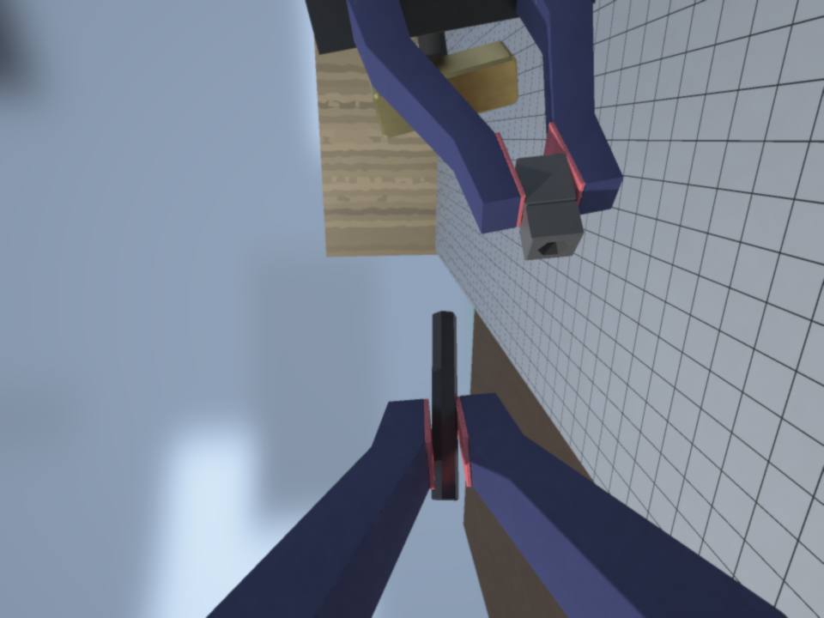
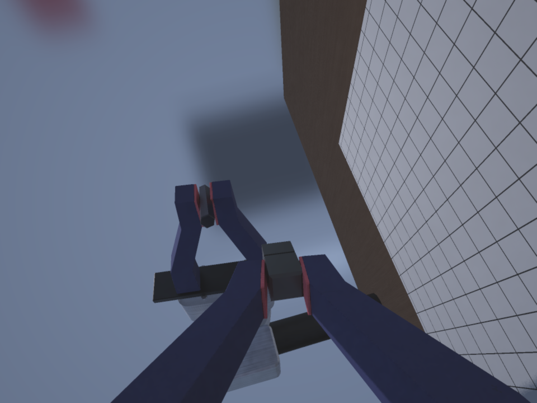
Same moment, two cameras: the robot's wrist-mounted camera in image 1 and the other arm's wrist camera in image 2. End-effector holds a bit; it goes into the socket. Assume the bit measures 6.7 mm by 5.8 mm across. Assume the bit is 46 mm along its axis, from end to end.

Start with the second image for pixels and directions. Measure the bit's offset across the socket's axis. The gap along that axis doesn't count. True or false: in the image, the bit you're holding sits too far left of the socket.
True

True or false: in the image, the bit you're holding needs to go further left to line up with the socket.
False

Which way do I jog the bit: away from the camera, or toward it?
away

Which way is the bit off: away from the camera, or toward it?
toward

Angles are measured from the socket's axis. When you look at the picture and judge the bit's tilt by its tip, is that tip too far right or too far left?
The tip is too far right.

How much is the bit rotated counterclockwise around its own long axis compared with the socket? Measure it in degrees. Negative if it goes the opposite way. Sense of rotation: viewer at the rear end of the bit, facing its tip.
-17

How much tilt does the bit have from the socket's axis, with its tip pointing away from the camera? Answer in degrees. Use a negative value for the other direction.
0
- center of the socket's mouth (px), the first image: (553, 248)
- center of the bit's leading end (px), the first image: (444, 314)
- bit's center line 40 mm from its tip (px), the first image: (445, 472)
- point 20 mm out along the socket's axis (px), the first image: (568, 326)
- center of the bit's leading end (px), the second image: (207, 221)
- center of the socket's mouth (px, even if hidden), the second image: (276, 253)
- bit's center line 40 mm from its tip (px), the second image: (204, 193)
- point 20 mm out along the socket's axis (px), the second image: (270, 233)
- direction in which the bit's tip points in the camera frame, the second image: [0.22, 0.33, -0.92]
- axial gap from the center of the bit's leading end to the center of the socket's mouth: 8.9 mm
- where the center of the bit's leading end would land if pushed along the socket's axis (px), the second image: (206, 230)
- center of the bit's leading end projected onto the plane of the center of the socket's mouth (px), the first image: (441, 283)
